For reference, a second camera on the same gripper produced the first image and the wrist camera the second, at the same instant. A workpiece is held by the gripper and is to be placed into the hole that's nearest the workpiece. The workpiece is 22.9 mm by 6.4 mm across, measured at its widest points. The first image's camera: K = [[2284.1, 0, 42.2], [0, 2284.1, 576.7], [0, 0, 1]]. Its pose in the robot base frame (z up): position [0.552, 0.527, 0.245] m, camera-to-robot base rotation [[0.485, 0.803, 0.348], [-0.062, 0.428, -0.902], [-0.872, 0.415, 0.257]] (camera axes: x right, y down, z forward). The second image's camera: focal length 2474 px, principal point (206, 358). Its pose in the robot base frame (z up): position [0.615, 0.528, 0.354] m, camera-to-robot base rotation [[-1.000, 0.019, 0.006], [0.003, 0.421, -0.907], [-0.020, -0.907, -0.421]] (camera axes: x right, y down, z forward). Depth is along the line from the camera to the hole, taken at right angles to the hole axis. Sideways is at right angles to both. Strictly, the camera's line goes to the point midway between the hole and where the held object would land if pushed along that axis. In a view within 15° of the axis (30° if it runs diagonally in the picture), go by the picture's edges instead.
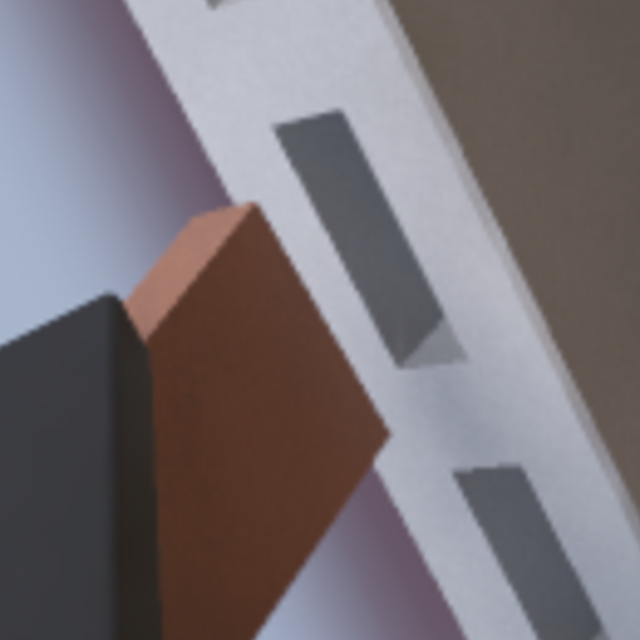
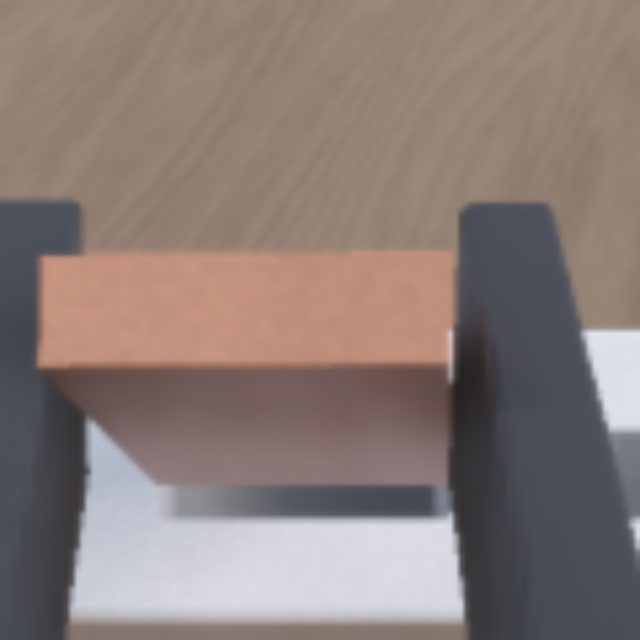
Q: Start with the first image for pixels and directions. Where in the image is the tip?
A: (295, 325)

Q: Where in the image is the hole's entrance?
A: (370, 244)

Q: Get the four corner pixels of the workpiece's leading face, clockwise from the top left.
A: (194, 215), (257, 198), (393, 433), (329, 443)

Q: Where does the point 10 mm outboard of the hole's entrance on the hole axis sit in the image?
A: (307, 312)

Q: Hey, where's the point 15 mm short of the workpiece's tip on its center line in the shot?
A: (207, 444)

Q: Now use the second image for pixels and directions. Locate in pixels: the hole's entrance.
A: (304, 474)

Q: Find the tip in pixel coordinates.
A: (304, 445)

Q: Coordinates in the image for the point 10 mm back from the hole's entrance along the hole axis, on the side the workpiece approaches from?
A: (304, 449)

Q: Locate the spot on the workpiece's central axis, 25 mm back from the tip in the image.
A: (282, 397)

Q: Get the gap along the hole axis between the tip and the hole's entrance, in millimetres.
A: 12

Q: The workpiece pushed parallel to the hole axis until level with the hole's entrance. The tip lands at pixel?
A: (304, 474)

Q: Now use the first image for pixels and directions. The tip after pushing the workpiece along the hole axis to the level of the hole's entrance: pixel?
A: (371, 244)

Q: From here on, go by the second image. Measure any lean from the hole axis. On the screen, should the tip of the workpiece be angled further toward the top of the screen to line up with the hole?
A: No

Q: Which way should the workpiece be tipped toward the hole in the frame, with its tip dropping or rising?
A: dropping

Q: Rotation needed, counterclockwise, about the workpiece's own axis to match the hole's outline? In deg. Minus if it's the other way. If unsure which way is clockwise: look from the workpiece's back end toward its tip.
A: +1

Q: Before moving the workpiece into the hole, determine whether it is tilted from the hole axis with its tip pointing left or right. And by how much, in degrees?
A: 3° right

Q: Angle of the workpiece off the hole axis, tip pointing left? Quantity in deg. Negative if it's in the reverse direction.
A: -3
